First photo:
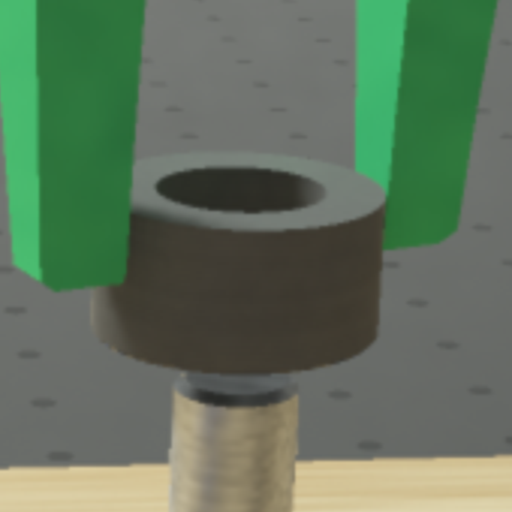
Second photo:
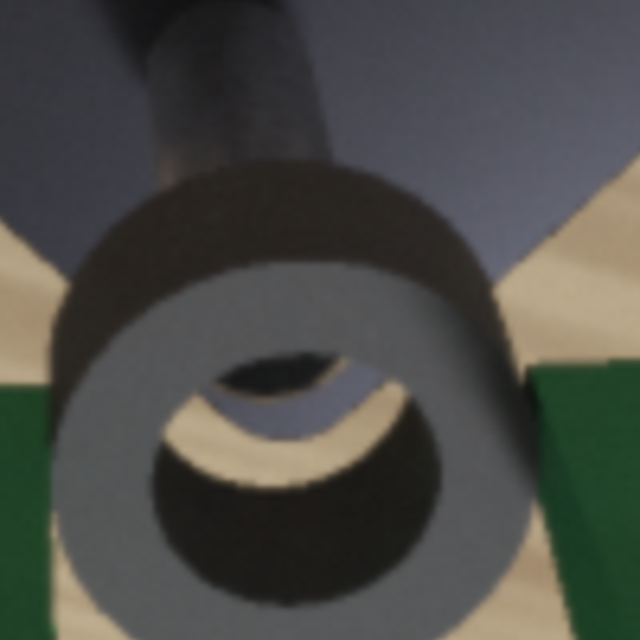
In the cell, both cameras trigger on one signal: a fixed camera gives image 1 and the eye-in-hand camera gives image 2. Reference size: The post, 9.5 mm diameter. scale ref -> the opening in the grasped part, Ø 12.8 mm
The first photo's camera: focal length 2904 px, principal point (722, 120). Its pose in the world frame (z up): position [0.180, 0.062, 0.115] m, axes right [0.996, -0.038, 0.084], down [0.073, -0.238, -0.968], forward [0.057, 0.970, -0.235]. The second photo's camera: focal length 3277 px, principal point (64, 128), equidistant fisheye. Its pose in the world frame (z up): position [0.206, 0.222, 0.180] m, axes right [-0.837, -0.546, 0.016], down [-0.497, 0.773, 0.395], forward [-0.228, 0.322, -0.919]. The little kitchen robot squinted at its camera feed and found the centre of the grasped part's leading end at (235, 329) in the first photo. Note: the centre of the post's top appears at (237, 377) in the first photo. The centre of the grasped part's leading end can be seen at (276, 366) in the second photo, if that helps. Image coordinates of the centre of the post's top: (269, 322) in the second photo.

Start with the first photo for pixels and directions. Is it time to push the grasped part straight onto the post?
Yes. It's lined up and straight, so push it straight on.
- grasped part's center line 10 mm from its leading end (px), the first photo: (241, 202)
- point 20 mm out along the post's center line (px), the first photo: (249, 122)
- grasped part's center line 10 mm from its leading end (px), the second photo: (294, 471)
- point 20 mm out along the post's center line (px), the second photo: (303, 534)
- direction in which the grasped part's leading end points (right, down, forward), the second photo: [-0.02, -0.39, 0.92]
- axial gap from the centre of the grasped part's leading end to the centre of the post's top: 3.7 mm
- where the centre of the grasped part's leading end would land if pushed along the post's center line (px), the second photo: (271, 331)
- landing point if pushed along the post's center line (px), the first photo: (233, 375)
